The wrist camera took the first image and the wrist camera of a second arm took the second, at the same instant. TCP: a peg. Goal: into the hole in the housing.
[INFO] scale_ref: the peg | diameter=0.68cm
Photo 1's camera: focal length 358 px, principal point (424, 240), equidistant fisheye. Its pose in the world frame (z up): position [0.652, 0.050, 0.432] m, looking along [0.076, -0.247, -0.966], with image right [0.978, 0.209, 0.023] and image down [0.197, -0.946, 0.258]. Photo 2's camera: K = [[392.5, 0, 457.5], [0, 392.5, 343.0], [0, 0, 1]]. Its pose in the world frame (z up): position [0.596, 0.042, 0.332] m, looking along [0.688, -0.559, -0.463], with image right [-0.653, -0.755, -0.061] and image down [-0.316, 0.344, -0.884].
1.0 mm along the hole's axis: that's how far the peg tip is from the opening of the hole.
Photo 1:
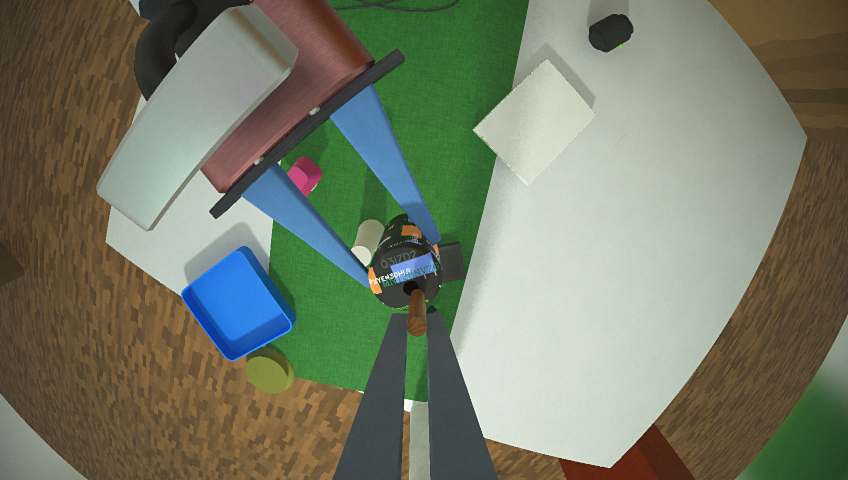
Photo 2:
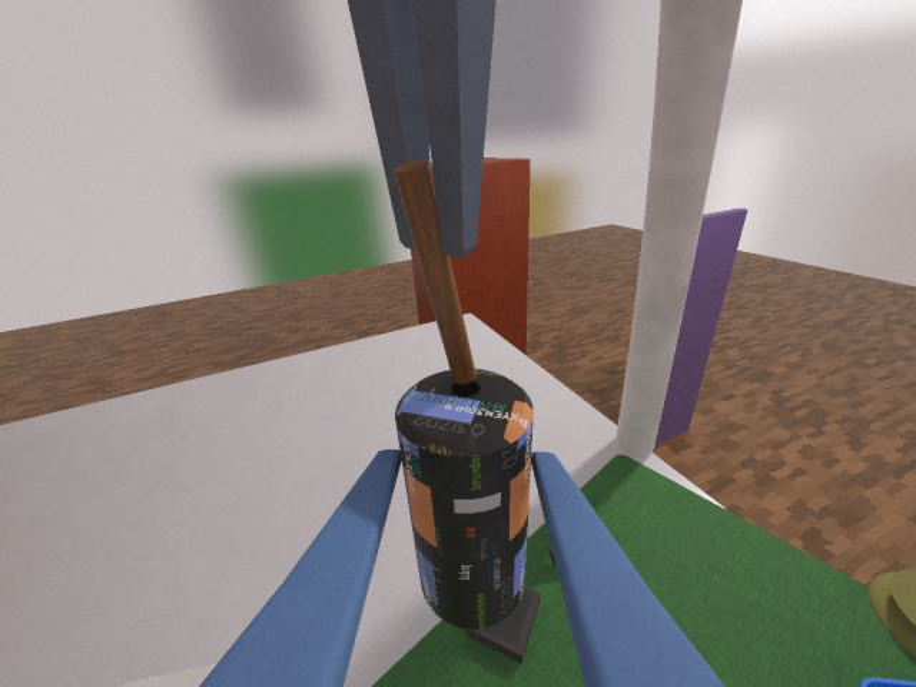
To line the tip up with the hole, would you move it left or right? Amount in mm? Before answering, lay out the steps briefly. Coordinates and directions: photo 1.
Tip at (417, 296), hole at (411, 288)
Gap along the axis ≈ 1.0 mm
Pushed straight in, it lands at (417, 295)
Its miss has a component of 6.6 px right
Scale that way ≈ 2.06 px/mm
Offset = 6.6 / 2.06 = 3.2 mm
=> Left, 3.2 mm
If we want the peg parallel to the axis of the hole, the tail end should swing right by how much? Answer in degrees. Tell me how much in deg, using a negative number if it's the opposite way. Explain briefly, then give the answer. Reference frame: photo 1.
Tip at (417, 296)
50 mm back along its center line: (416, 321)
If it were straight, that would be at (416, 352)
The difference has a component of 1.1 px left
At about 2.85 px/mm, that's 1.1 / 2.85 = 0.4 mm
Its tail end leans asin(0.4 / 50) = 0° that way
=> 0
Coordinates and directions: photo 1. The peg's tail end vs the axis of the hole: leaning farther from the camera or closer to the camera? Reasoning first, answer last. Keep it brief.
If it were straight, the peg would be seen about 24° from end-on
It's seen about 10° from end-on
Its tail end leans 24 - 10 = 14° closer to the camera, so its tip points farther from the camera
=> Closer
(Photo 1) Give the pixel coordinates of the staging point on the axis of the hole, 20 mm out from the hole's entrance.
(410, 306)
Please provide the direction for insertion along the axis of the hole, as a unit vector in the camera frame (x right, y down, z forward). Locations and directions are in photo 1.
[-0.01, -0.26, 0.96]
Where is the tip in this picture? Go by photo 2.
(464, 375)
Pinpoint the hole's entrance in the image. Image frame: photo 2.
(465, 388)
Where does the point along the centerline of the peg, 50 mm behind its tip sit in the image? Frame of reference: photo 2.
(419, 200)
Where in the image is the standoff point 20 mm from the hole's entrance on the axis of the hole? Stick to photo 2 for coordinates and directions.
(462, 321)
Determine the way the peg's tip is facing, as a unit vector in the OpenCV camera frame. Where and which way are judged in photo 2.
[0.19, 0.76, 0.62]
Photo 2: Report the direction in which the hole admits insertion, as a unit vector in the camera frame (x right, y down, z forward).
[0.05, 0.88, 0.47]
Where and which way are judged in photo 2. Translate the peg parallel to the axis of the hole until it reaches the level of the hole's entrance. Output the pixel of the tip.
(464, 378)
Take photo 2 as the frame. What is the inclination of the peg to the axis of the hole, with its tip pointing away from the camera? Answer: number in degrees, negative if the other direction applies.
11
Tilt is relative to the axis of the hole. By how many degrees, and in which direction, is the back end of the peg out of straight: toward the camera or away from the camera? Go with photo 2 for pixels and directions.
11°, toward the camera
